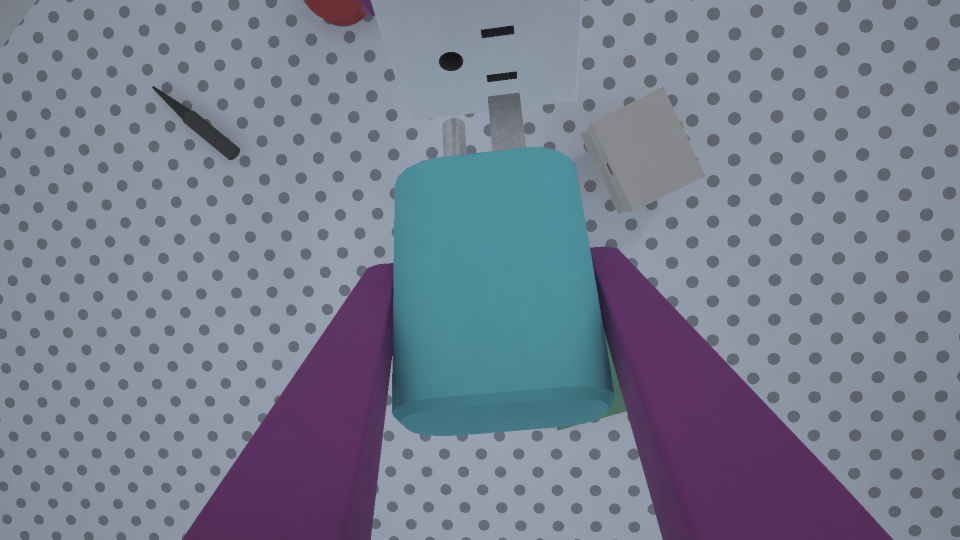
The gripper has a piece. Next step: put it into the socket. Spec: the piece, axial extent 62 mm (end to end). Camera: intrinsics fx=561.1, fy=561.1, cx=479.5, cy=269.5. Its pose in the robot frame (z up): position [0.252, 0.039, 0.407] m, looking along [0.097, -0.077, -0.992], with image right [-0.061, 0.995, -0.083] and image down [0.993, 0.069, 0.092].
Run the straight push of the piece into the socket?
Yes. It's lined up and straight, so slide it straight in.
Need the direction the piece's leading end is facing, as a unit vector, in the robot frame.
[-0.83, -0.15, -0.53]
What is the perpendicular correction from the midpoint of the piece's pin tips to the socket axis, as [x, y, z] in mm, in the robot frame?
[-0.1, 0.1, 0.2]
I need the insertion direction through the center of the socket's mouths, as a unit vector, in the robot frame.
[-0.83, -0.16, -0.53]
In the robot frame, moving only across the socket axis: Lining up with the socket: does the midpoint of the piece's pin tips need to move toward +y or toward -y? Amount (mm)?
0.1 mm +y
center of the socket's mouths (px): [477, 58]
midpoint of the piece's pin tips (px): [481, 120]
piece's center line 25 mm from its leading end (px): [489, 222]
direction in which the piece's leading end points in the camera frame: [-0.06, -0.89, 0.46]
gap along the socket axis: 18.0 mm
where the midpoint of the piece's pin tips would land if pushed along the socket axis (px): [476, 59]
